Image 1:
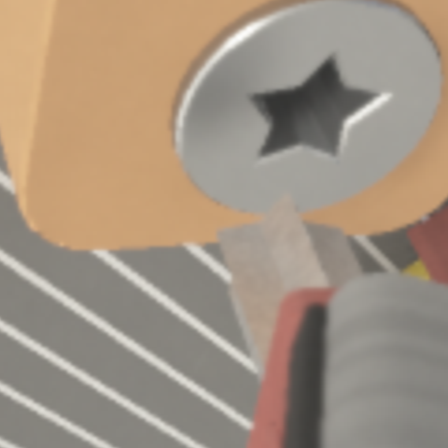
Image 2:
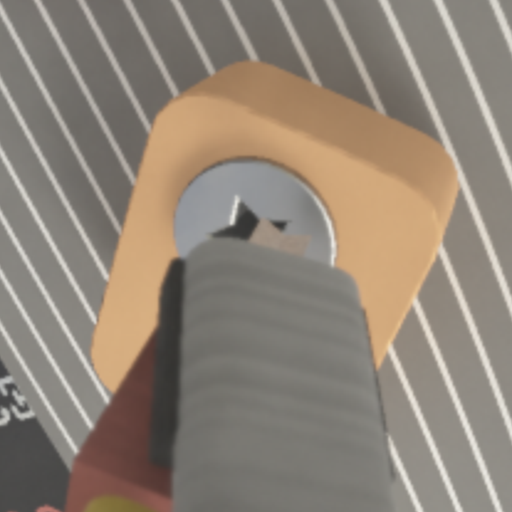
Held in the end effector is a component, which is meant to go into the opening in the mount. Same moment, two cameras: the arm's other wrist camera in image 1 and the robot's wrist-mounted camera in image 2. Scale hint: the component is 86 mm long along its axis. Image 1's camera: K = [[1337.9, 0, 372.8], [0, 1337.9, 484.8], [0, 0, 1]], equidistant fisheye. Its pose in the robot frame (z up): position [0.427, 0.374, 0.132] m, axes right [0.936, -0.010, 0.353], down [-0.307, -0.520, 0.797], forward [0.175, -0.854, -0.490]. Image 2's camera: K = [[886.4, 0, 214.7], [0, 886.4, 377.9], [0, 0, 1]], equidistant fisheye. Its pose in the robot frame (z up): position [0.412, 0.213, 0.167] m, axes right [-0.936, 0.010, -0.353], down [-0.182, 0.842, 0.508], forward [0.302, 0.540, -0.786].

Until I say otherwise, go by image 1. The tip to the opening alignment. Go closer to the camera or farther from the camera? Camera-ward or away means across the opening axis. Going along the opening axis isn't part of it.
closer
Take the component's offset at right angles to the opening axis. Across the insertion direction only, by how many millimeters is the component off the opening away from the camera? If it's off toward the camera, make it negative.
+2.0 mm
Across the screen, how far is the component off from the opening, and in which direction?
9.6 mm to the left
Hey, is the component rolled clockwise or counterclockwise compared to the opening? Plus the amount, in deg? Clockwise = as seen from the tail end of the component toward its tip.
counterclockwise, 2°
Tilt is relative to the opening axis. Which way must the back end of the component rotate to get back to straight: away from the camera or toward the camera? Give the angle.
Away from the camera, 7°
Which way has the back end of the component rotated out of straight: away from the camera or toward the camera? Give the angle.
Toward the camera, 7°
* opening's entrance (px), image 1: [314, 115]
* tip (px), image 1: [274, 244]
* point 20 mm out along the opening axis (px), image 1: [381, 244]
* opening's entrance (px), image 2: [250, 242]
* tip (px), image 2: [278, 253]
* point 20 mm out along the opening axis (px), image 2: [210, 290]
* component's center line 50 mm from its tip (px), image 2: [172, 468]
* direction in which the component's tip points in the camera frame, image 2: [0.30, -0.61, 0.74]
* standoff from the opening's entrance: 12.3 mm
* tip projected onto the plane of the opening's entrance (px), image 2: [299, 225]
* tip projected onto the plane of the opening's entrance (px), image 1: [239, 165]
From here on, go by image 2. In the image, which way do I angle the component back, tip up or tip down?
Tip down
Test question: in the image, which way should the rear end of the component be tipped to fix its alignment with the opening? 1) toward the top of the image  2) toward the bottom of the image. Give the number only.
1
